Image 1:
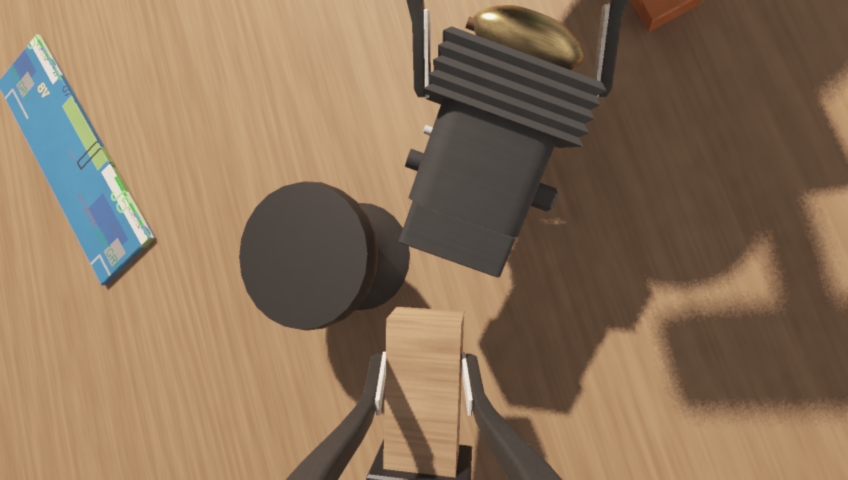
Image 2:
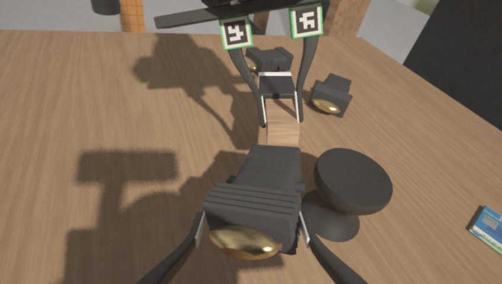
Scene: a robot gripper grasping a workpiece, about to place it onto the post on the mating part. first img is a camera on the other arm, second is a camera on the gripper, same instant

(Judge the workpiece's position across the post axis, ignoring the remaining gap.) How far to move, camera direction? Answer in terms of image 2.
5.2 mm toward the camera.

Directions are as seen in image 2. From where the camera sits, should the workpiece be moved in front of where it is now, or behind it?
in front

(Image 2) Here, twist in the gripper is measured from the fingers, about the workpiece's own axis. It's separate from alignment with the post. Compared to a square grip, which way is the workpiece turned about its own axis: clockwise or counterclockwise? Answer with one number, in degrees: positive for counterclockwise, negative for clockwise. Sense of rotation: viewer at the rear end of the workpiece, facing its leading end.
7.2

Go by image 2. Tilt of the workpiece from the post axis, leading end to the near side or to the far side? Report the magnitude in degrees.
5.5 degrees to the far side

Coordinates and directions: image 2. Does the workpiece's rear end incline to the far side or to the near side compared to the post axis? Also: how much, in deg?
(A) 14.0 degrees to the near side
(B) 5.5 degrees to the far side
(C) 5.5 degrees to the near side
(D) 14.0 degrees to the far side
C

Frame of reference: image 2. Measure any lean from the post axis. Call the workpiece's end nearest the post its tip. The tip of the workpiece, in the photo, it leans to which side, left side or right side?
right

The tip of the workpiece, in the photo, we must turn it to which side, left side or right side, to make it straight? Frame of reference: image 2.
left

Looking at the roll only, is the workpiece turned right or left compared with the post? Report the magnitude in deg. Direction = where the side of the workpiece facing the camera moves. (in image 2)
7.6 degrees left

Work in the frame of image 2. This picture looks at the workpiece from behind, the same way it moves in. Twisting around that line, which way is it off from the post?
Counterclockwise.
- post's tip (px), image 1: (426, 314)
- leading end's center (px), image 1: (448, 252)
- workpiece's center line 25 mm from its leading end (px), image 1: (479, 168)
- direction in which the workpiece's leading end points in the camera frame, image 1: [-0.33, 0.92, 0.18]
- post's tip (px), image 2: (283, 137)
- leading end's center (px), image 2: (277, 161)
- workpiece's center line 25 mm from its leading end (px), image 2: (265, 187)
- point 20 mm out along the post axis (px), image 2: (286, 156)
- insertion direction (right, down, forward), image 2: [0.00, -0.56, 0.83]
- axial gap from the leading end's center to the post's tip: 16.9 mm
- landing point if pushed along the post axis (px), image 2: (275, 144)
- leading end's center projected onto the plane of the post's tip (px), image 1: (446, 310)

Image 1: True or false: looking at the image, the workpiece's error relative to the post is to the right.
True

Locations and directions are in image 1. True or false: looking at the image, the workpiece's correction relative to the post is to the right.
False
